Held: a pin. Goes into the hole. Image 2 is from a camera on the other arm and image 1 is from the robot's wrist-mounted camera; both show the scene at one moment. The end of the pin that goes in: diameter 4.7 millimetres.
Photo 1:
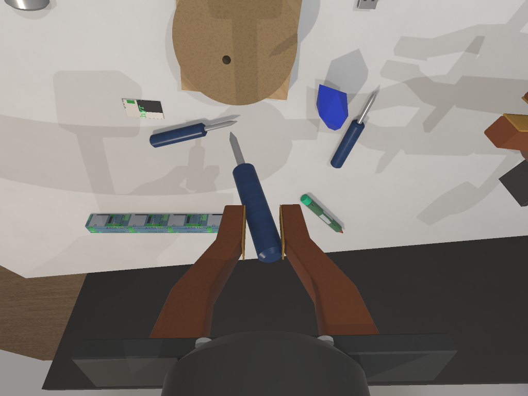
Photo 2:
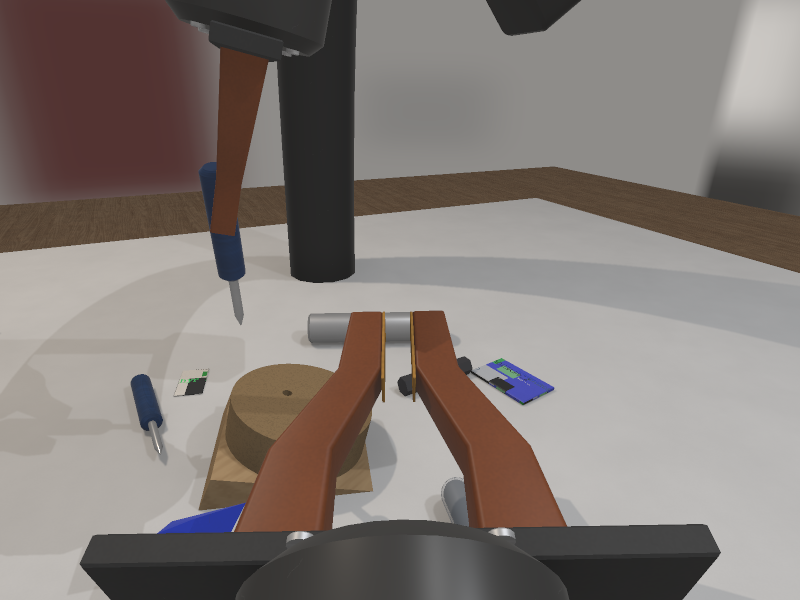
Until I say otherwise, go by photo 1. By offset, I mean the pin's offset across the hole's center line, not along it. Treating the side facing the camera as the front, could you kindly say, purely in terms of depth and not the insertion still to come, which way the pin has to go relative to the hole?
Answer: Toward the front
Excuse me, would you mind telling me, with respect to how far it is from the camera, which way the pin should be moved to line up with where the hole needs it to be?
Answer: Nearer the camera
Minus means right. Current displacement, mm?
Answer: -12.4 mm
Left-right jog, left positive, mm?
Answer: 12.4 mm
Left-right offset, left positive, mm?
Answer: -12.4 mm
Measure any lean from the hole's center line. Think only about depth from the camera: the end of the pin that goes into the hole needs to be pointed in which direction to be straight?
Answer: Away from the camera
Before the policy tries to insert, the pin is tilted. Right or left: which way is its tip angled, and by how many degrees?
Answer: Left, 19 degrees
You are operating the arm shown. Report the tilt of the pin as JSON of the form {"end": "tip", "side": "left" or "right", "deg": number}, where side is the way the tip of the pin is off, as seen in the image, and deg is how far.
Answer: {"end": "tip", "side": "left", "deg": 19}
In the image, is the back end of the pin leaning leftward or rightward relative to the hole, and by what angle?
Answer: Rightward, 19°
